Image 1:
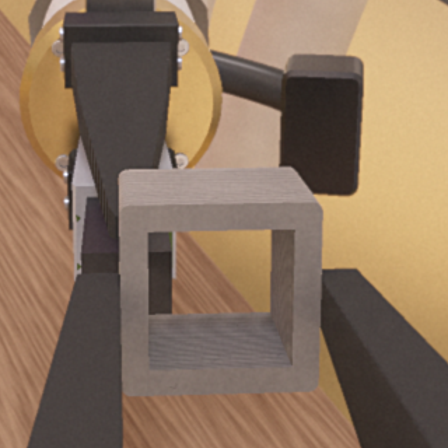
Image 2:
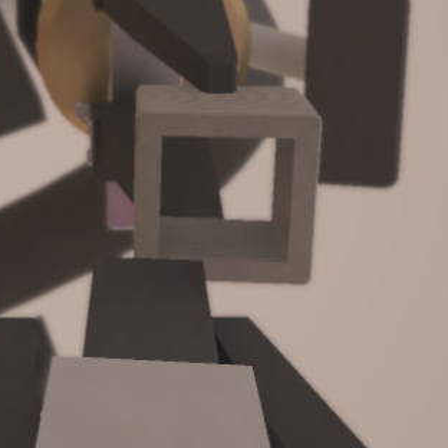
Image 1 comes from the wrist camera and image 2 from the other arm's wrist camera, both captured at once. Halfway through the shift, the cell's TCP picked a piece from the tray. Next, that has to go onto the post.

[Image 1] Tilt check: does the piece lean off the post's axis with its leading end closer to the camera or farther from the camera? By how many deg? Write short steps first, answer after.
If it were straight, the piece would be seen about 19° from end-on
It's seen about 20° from end-on
Its rear end leans 20 - 19 = 1° farther from the camera, so its leading end points closer to the camera
Answer: closer, 1°

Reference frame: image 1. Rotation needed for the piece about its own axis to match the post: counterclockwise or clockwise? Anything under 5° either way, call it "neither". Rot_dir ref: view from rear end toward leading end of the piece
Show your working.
Across its leading end, its midline runs from [119, 255] to [294, 251]
Matched to the post, that would run from [119, 255] to [294, 251]
So it's rolled about 0°
Answer: neither

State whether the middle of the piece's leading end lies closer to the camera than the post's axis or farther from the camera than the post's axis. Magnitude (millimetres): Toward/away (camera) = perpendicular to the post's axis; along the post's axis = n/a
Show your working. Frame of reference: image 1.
Image 1: leading end at [207, 253], post at [126, 295]
Image 2: leading end at [225, 199], post at [146, 308]
Let g be the gap along the axis, d the offset away from image 1's camera, and s the offset to the right in image 1
s ≈ 13.5 mm
In image 1 it looks -5.7 mm out along the axis: 0.35 g + 0.93 d - 0.11 s = -5.7
In image 2 it looks 11.7 mm across the axis (right is positive): -0.98 d + 0.17 s = 11.7
Solving: g = 13.5 mm, d = -9.6 mm
Answer: closer, 9.6 mm
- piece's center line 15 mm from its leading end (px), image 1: [218, 289]
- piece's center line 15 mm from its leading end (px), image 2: [216, 170]
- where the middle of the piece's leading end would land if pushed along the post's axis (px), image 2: [232, 229]
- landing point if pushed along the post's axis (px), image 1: [200, 228]
